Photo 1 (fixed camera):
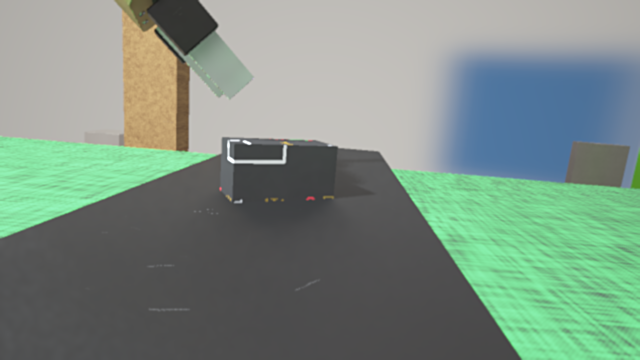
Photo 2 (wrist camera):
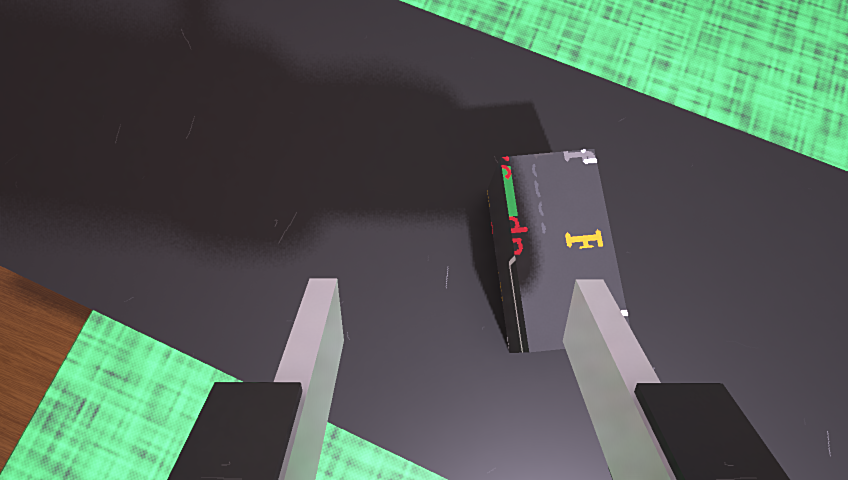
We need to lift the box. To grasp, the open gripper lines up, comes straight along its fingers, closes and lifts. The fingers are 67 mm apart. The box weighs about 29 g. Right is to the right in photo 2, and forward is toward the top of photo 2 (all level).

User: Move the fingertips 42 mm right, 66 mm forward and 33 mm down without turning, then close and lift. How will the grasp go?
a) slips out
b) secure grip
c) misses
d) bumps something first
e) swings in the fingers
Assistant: b

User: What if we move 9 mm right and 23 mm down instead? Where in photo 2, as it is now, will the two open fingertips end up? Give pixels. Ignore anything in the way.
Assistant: (379, 316) and (575, 316)

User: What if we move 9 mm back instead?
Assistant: (339, 339) and (570, 340)

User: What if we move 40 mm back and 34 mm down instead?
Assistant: (352, 435) and (546, 435)

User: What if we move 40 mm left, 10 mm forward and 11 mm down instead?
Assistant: (222, 280) and (430, 281)
